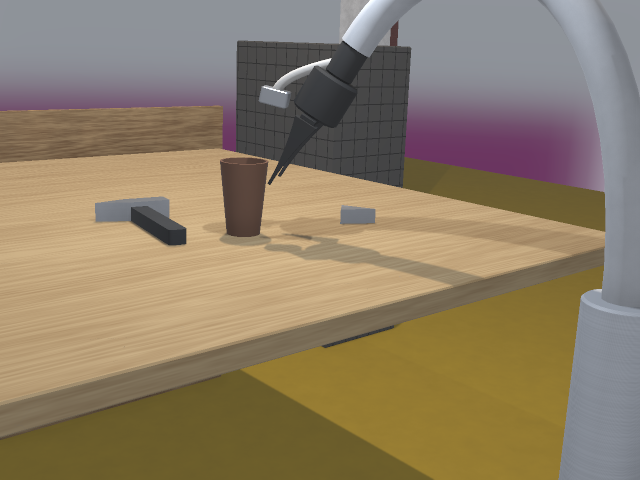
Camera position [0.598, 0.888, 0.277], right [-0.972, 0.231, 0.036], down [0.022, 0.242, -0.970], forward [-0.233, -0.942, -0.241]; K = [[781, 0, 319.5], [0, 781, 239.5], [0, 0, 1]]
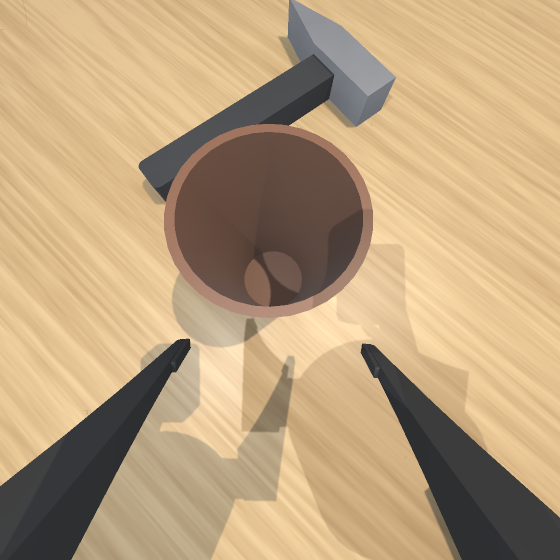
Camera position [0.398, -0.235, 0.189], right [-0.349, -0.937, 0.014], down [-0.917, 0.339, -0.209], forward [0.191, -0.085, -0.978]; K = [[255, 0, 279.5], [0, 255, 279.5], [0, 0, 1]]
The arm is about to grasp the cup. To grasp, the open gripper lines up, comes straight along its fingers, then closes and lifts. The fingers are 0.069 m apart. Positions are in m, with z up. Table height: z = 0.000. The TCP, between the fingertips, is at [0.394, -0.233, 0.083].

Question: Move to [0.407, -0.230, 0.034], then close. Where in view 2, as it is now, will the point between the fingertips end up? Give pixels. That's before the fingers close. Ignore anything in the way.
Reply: [264, 322]

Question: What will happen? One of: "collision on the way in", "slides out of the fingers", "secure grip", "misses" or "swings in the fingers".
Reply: misses

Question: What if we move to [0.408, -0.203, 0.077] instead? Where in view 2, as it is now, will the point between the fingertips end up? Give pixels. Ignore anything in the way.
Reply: [199, 338]

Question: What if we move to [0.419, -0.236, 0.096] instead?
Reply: [260, 277]
